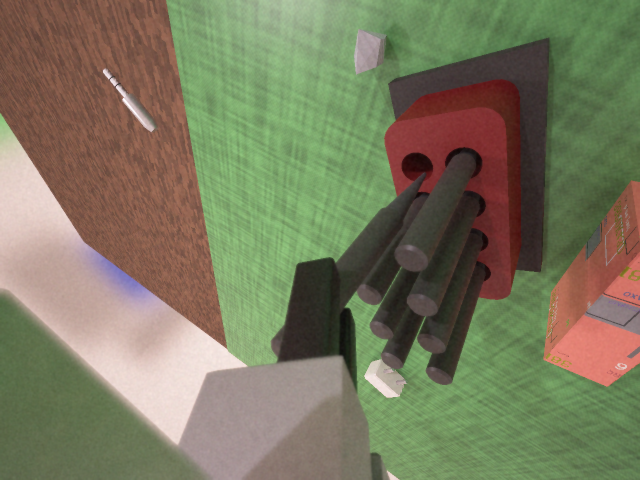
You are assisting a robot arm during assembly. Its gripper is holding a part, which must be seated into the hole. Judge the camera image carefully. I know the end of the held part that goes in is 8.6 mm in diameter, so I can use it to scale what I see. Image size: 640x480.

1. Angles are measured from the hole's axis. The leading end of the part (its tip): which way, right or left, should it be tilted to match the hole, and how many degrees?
Left, 2°
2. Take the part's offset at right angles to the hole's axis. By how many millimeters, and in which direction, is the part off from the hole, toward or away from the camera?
4.0 mm toward the camera
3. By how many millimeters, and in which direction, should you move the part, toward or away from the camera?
4.0 mm away from the camera
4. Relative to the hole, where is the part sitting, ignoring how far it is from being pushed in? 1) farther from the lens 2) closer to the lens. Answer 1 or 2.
2
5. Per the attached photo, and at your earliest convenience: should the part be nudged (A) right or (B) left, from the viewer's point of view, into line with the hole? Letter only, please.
B
